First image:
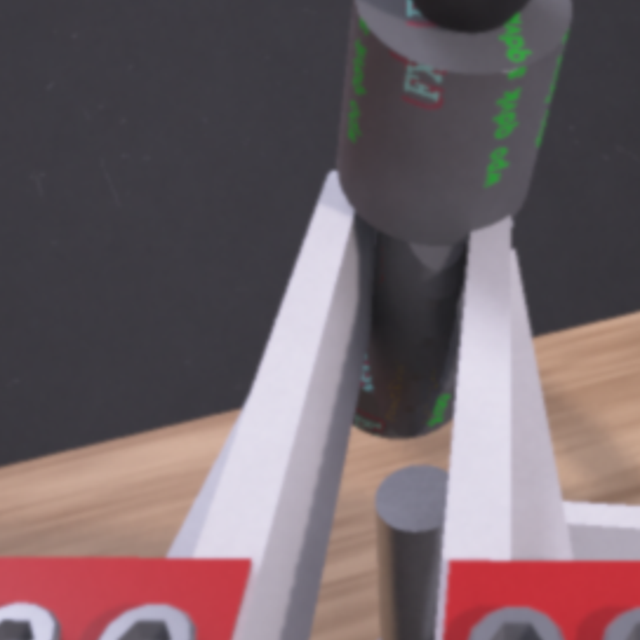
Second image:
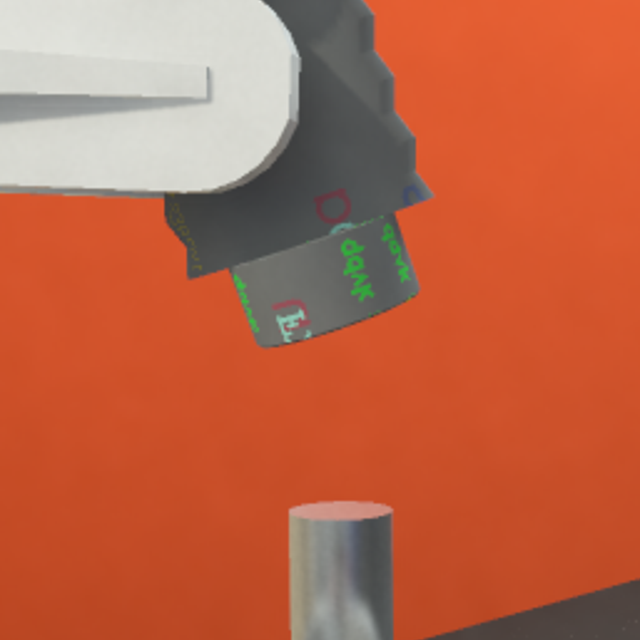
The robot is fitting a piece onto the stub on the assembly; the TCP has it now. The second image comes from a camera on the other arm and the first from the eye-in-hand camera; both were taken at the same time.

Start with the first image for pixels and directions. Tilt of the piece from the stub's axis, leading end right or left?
left
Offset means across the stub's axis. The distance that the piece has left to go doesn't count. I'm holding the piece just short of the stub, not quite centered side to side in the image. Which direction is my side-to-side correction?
Rightward.
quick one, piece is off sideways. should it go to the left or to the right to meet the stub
to the right
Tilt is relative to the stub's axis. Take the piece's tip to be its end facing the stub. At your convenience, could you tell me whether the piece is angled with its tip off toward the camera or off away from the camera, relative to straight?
Away
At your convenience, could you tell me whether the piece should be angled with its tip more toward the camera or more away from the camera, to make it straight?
Toward
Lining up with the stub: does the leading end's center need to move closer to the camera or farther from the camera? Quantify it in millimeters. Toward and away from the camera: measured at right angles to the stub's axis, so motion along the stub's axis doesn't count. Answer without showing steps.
0.1 mm farther
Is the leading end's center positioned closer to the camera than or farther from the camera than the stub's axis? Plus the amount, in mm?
0.1 mm closer
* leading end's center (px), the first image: [398, 370]
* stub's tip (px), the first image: [418, 497]
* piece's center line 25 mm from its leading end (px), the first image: [420, 246]
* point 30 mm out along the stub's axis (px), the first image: [414, 307]
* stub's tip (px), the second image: [340, 510]
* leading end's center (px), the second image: [339, 318]
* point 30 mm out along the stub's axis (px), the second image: [337, 232]
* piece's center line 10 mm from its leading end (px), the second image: [308, 230]
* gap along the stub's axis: 20.8 mm
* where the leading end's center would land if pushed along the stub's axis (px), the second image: [341, 506]
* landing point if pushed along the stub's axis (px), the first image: [401, 498]
